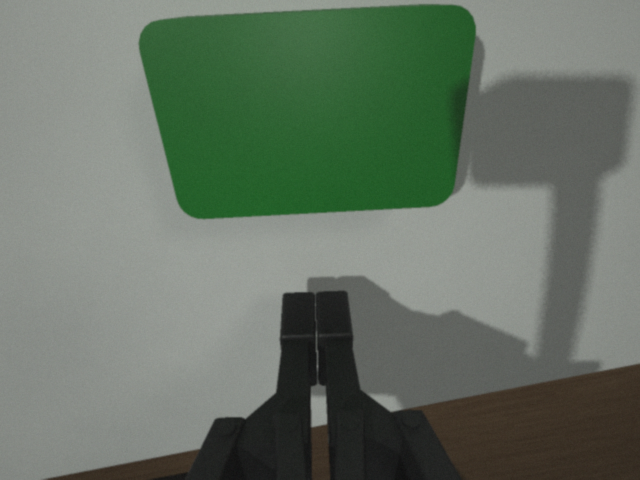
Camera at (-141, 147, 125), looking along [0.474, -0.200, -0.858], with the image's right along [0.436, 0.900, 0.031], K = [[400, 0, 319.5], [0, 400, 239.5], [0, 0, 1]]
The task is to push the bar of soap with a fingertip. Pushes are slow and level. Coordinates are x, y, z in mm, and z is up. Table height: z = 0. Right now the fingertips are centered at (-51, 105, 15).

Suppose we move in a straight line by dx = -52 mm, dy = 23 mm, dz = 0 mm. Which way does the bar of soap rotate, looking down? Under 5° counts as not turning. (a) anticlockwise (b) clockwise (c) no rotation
c
